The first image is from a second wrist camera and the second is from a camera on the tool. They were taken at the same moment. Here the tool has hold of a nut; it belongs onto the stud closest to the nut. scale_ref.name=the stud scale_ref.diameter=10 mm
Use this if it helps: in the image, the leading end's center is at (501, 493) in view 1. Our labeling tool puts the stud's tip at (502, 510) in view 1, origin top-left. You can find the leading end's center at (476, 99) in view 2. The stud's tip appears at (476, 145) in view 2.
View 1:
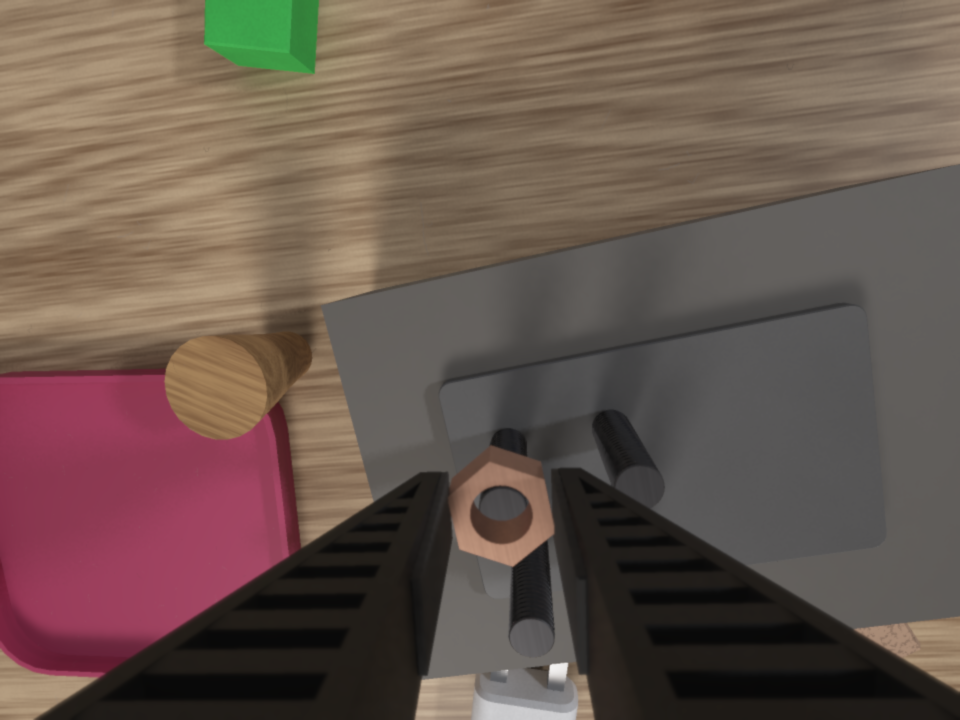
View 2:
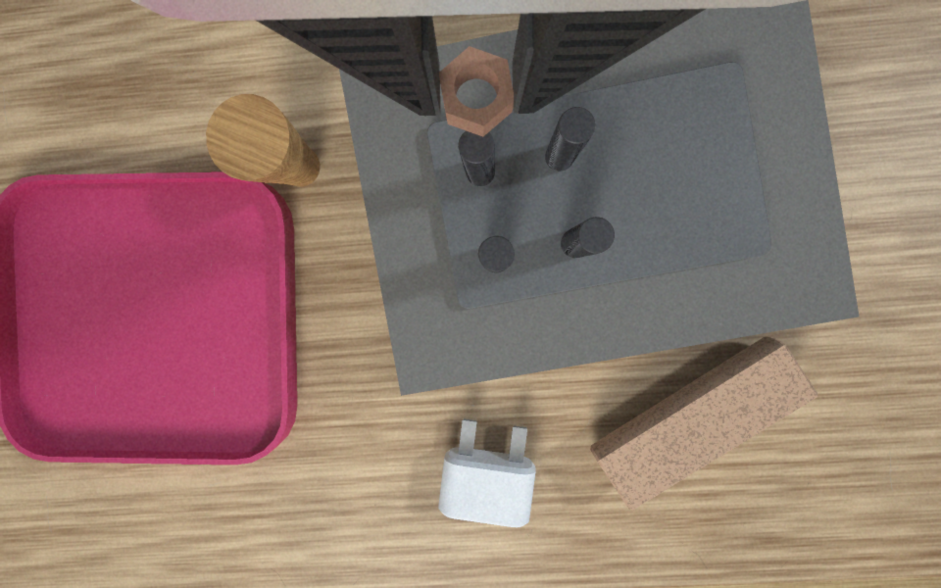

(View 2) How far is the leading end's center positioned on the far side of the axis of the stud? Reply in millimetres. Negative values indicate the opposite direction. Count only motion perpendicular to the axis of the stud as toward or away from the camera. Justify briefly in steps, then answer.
View 2: leading end at (476, 99), stud at (476, 145)
View 1: leading end at (501, 493), stud at (502, 510)
Let g be the gap along the axis, d the offset away from view 2's camera, and s the offset to the right in view 2
s ≈ 1.4 mm
In view 2 it looks 10.5 mm out along the axis: 0.25 g + 0.97 d - 0.02 s = 10.5
In view 1 it looks -2.8 mm out along the axis: 0.45 g - 0.87 d - 0.2 s = -2.8
Solving: g = 10.3 mm, d = 8.2 mm
Answer: 8.2
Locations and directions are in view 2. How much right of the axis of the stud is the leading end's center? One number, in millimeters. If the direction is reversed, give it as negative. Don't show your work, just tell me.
1.4
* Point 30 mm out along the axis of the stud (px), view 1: (494, 605)
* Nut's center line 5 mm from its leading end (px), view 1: (501, 505)
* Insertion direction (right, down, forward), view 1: [0.10, -0.20, 0.98]
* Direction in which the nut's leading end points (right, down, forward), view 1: [0.06, -0.17, 0.98]
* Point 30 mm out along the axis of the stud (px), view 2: (471, 108)
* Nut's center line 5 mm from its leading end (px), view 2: (476, 92)
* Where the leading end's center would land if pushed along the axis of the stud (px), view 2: (477, 113)
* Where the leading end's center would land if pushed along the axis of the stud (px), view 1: (503, 470)
